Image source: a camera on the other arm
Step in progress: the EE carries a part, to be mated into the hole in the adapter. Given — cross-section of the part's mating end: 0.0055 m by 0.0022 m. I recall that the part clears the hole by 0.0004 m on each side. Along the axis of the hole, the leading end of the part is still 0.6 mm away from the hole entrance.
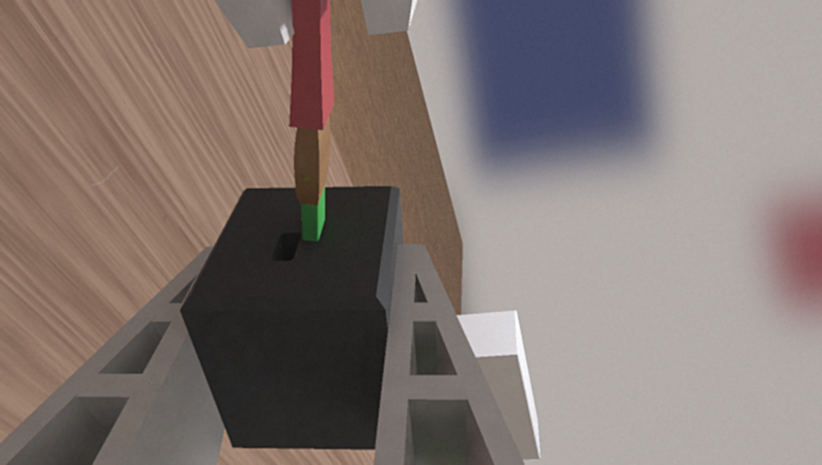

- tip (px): (313, 229)
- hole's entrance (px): (286, 246)
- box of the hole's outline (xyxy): [270, 232, 302, 261]
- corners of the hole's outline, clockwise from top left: (281, 232), (302, 232), (292, 260), (270, 261)
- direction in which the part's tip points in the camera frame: [-0.09, 0.80, 0.59]
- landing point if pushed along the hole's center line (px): (314, 233)
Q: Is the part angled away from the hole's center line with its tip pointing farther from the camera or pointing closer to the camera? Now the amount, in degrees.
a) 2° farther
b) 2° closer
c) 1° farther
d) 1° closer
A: a
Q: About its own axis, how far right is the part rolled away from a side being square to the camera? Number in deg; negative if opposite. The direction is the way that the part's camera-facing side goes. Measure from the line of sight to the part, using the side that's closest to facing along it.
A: -11
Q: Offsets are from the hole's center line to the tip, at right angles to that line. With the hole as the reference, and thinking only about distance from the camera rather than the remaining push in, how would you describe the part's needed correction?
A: Closer to the camera
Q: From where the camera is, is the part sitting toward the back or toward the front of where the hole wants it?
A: back
